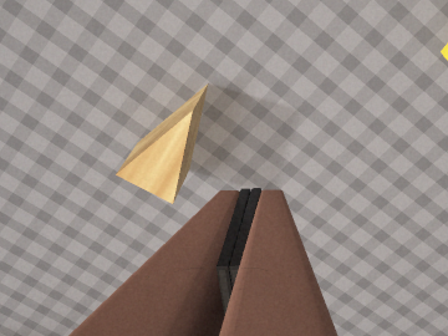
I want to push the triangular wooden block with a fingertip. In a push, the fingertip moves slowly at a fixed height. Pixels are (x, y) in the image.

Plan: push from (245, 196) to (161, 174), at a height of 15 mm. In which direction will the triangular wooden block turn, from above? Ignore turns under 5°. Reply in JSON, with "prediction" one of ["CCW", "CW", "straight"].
{"prediction": "CW"}
